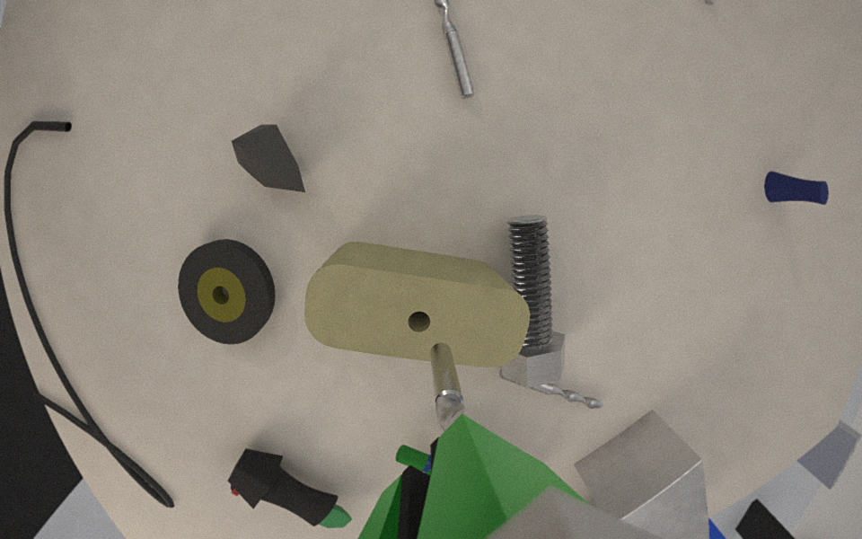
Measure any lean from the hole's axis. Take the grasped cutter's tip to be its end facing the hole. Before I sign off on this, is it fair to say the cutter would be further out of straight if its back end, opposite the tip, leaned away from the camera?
No

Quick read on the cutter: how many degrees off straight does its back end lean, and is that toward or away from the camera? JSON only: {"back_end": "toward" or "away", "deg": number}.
{"back_end": "toward", "deg": 4.3}

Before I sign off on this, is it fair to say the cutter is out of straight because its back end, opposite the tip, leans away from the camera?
No

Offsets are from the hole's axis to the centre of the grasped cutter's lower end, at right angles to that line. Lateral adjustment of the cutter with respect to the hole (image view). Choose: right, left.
Left

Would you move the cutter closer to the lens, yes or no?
Yes
